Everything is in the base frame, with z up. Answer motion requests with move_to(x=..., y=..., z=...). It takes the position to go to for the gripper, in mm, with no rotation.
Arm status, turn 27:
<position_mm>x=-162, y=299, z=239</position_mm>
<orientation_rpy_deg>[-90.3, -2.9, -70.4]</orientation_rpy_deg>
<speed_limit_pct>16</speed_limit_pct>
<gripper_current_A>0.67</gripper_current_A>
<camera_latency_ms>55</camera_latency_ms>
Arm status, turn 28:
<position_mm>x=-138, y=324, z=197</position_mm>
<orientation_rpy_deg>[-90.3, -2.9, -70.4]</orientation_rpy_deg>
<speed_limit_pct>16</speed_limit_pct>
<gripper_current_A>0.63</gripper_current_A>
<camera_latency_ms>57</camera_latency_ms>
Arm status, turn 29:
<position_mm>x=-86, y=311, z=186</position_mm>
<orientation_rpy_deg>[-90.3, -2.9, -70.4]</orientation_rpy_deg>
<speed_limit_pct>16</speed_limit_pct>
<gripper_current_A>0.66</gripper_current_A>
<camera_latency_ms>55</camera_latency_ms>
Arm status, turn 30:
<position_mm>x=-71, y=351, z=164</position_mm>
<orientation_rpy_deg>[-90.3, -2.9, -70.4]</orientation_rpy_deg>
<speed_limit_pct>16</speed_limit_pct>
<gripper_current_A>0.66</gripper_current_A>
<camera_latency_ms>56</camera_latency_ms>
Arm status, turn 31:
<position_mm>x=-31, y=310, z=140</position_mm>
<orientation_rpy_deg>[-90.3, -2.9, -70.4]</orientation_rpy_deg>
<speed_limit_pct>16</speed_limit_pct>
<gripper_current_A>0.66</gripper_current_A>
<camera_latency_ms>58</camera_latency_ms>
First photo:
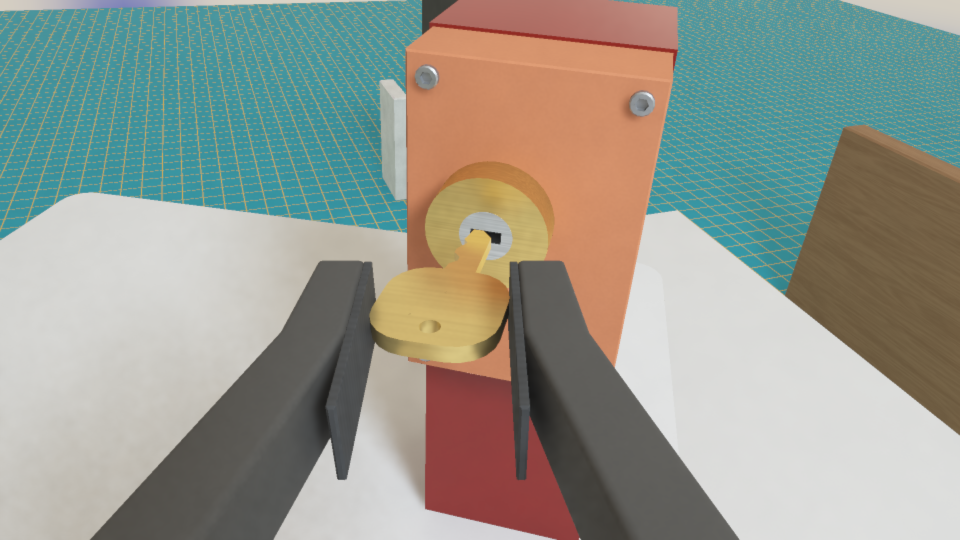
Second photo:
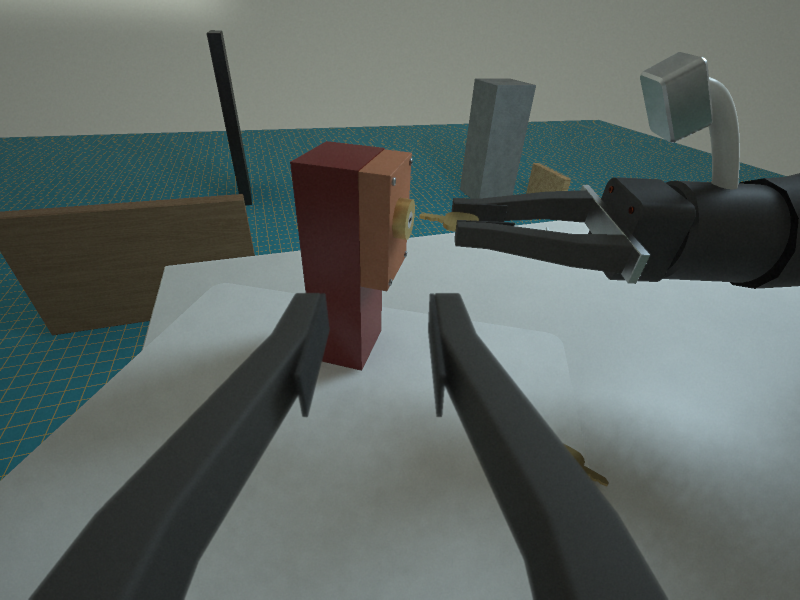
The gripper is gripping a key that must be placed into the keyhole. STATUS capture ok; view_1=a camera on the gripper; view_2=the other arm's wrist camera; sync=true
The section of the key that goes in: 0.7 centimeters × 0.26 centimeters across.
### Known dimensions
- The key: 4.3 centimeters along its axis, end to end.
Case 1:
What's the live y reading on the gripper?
310 mm

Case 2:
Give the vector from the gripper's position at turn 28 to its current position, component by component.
x=107, y=-14, z=-57

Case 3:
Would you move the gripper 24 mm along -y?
move_to(x=-31, y=286, z=140)

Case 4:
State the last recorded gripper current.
0.66 A
